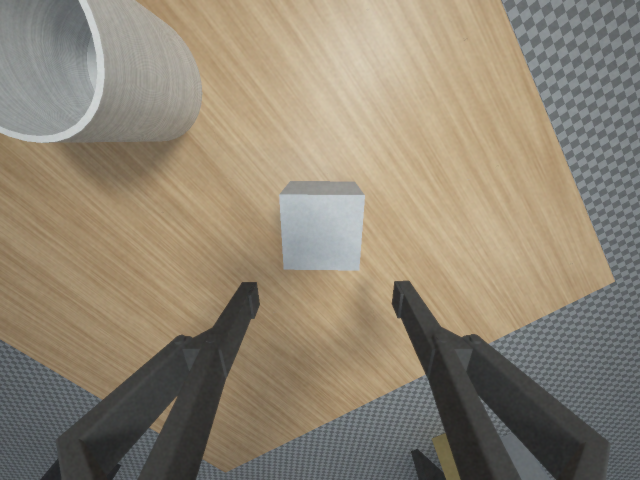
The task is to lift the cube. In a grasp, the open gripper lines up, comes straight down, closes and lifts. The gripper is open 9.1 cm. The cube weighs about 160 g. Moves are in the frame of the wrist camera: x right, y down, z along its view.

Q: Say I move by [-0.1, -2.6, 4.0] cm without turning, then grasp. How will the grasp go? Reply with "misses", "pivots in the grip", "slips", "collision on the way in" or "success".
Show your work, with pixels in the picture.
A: Open fingertips: [269, 251] and [377, 250]
Their height above the table: 2.9 cm
Way in: clear.
The fingers overlap it by 2.7 cm from their tips.
Width at the pads: 5.5 cm
Once gripped, the pads press on it head-on.
Weight: about 160 g
Center of mass: [321, 222], 2.5 cm horizontally from the middle of where it's gripped
The pads can hold that.
Answer: success

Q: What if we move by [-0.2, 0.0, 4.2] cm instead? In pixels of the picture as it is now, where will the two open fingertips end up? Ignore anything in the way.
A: [268, 282] and [375, 281]

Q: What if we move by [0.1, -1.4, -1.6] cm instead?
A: [253, 277] and [402, 276]

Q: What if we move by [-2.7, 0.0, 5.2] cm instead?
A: [243, 280] and [344, 279]

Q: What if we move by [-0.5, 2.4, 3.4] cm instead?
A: [263, 313] and [373, 312]

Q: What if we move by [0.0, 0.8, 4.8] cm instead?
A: [272, 290] and [376, 289]

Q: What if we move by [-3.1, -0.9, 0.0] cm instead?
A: [214, 280] and [347, 279]

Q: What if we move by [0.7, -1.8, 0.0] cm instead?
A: [268, 267] and [402, 266]

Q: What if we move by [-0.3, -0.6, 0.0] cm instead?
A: [254, 284] and [388, 283]
